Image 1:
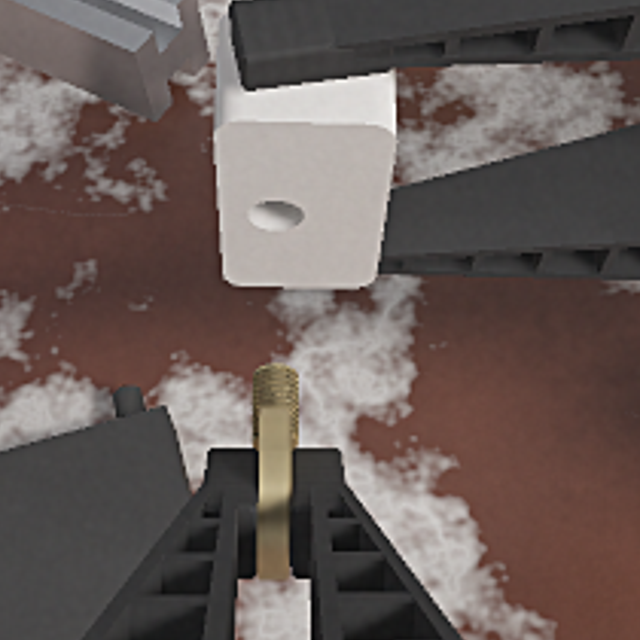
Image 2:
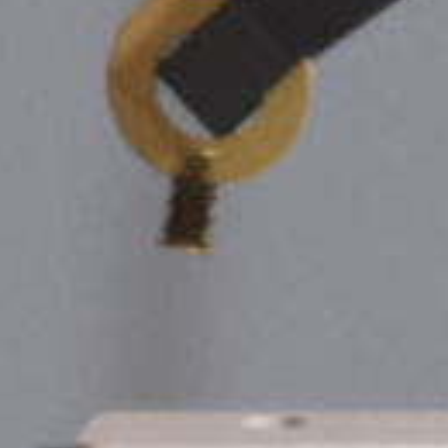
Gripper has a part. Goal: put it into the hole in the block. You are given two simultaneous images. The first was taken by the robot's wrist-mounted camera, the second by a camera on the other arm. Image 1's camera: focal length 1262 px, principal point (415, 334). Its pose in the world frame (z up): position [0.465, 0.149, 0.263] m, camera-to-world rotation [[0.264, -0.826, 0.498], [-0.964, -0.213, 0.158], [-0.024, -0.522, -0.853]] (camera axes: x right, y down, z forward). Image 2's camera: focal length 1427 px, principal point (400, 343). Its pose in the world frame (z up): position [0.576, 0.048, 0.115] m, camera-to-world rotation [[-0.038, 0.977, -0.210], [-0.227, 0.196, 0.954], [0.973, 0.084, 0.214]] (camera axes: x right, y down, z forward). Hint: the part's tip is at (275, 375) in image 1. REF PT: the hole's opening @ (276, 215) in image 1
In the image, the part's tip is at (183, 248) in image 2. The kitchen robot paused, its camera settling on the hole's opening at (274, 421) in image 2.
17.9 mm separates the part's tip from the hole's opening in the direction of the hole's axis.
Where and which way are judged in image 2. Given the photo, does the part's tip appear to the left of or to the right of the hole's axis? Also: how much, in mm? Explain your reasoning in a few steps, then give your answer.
Leading end at (183, 248), hole at (274, 421)
Gap along the axis ≈ 17.9 mm
Pushed straight in, it lands at (184, 422)
Its miss has a component of 90.6 px left
Scale that way ≈ 9.68 px/mm
Offset = 90.6 / 9.68 = 9.4 mm
=> 9.4 mm left

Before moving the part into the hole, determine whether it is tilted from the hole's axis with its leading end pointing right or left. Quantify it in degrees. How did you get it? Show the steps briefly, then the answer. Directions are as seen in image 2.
Leading end at (183, 248)
10 mm back along its center line: (199, 151)
If it were straight, that would be at (183, 150)
The difference has a component of 16.0 px right
At about 9.94 px/mm, that's 16.0 / 9.94 = 1.6 mm
Its rear end leans asin(1.6 / 10) = 9° that way, so its leading end points left
=> 9° left

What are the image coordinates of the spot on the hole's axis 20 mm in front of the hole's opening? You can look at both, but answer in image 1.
(274, 358)

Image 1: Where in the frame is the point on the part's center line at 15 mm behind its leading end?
(274, 479)

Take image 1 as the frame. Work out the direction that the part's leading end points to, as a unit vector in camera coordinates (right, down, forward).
[-0.06, -0.81, 0.58]

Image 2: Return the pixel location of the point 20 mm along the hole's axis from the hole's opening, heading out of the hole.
(275, 229)

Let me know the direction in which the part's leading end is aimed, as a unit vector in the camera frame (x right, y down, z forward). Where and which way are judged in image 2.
[-0.17, 0.98, 0.09]

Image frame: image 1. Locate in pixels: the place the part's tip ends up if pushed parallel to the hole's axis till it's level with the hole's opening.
(277, 252)
